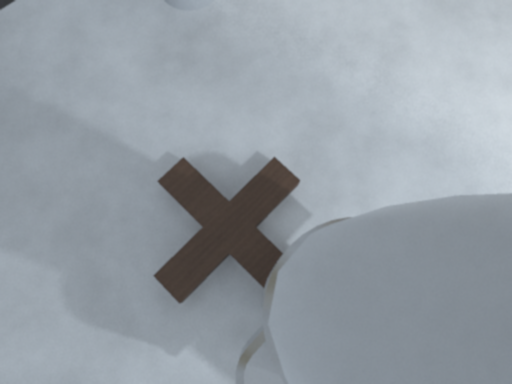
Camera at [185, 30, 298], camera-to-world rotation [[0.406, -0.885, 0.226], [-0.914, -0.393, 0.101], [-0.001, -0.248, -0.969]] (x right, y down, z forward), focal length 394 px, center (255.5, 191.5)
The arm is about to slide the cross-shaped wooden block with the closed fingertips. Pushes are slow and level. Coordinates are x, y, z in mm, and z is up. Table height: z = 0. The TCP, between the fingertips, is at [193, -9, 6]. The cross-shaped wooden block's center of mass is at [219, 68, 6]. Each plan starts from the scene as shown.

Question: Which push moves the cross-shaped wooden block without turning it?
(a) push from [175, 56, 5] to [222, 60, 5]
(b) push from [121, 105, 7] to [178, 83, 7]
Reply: (b)
